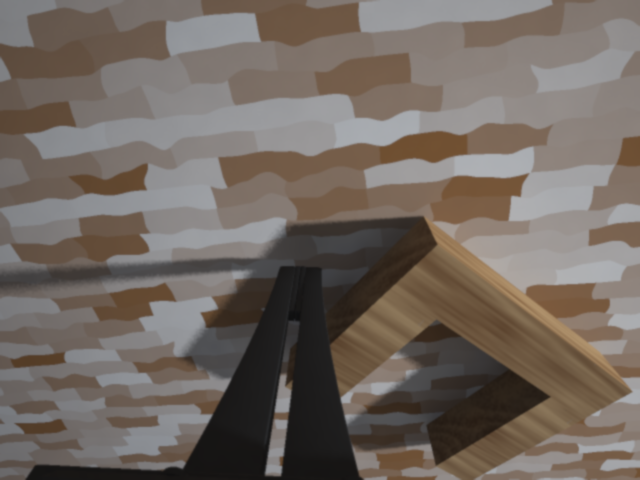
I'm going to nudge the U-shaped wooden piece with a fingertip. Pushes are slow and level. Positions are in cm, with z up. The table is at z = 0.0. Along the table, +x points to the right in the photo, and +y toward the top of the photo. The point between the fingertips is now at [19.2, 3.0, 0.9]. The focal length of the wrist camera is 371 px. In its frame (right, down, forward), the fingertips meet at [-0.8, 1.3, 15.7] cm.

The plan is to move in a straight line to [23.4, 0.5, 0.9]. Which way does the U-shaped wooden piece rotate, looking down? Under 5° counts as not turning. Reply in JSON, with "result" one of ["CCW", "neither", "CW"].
{"result": "neither"}

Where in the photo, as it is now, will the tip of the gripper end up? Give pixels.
[393, 317]

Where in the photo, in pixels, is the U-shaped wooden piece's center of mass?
[464, 357]

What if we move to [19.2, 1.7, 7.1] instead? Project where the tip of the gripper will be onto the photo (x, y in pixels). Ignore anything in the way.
[285, 424]
